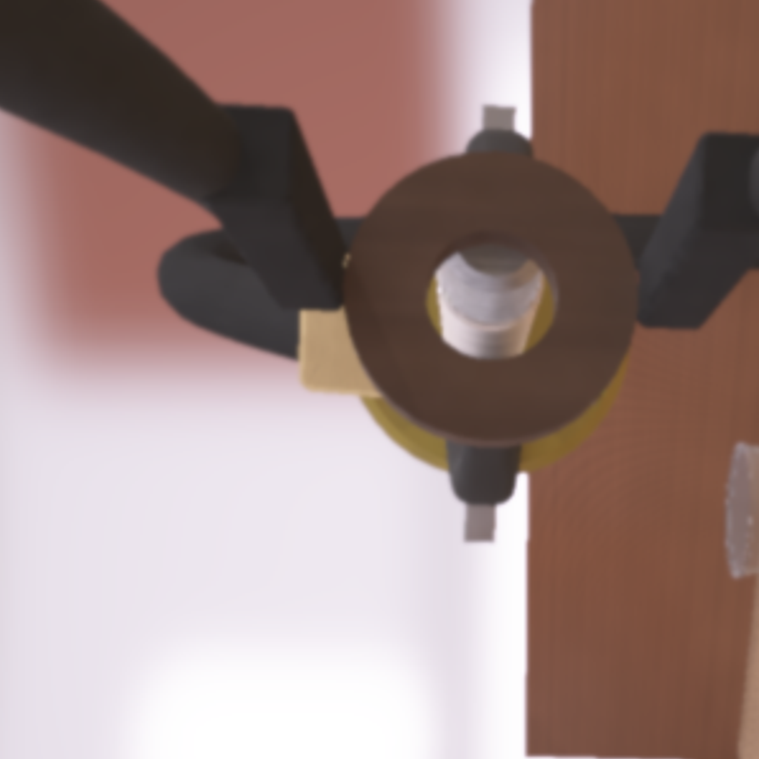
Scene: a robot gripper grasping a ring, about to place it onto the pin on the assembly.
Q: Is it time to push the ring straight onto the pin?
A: Not yet. Swing the ring's back end 7° down in the image, pivoting on its leading end. Shift the ring 0.8 mm right and 10.3 mm up in the image. Then push it straight on.
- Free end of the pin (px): x=495, y=232
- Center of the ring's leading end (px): x=490, y=306
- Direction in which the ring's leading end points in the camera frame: [-0.06, 0.06, 1.00]
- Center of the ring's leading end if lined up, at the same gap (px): x=496, y=220
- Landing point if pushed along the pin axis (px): x=489, y=315
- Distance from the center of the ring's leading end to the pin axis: 10.3 mm
